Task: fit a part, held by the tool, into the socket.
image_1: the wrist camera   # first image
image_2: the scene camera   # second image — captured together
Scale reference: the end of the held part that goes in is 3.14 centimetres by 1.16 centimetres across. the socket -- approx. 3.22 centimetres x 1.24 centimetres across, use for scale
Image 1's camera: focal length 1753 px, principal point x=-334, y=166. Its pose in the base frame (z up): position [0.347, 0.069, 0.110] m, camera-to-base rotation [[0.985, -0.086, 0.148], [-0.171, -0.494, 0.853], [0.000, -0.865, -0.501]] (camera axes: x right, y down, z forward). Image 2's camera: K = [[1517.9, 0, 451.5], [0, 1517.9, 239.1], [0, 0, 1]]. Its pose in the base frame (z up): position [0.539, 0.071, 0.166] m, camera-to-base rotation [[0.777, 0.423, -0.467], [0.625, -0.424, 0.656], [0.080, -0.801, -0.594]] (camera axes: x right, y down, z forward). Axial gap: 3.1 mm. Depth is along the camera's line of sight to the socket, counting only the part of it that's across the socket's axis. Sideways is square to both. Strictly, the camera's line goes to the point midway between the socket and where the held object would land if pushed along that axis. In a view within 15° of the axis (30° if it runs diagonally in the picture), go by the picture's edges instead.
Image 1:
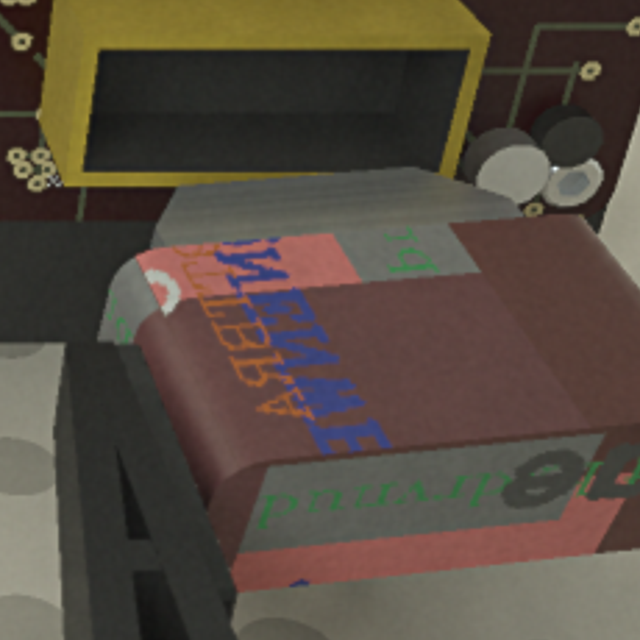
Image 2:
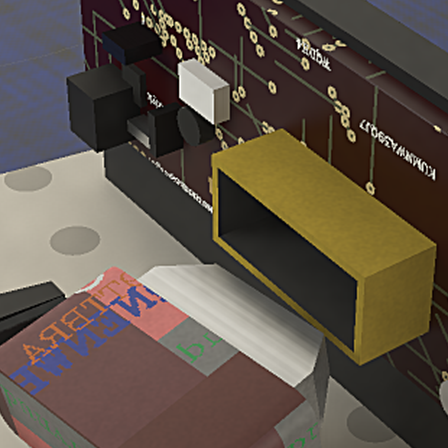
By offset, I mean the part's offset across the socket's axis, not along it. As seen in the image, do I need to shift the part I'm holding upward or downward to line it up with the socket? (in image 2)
upward
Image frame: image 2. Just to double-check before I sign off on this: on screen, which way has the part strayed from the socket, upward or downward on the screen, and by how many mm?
Downward, 7.1 mm
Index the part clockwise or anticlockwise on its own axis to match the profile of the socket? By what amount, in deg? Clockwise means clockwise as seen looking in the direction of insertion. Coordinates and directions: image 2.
0.0°
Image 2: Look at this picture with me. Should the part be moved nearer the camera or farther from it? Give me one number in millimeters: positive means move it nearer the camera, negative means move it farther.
+4.6 mm
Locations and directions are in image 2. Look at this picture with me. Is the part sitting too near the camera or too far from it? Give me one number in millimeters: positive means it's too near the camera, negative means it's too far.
-4.6 mm
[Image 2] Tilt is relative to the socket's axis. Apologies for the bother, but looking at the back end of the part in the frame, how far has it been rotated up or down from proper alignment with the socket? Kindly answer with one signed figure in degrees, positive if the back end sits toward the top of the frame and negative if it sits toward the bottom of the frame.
-12.6°
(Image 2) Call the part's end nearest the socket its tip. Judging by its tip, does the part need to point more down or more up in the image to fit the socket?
down
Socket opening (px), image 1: x=272, y=112
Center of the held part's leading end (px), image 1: x=286, y=210
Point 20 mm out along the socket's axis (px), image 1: x=348, y=233
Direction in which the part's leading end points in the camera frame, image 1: [-0.13, -0.64, 0.76]
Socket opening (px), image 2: x=283, y=257
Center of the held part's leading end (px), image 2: x=272, y=317
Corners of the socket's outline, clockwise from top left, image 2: x=217, y=167, x=357, y=280, x=353, y=352, x=218, y=236
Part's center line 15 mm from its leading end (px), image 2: x=193, y=380
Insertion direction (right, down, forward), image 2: [0.75, -0.35, 0.57]
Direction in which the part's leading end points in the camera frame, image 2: [0.66, -0.54, 0.52]
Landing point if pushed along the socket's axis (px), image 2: x=290, y=309
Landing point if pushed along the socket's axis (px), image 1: x=275, y=192
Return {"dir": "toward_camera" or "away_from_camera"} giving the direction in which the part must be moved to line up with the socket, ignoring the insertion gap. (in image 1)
{"dir": "toward_camera"}
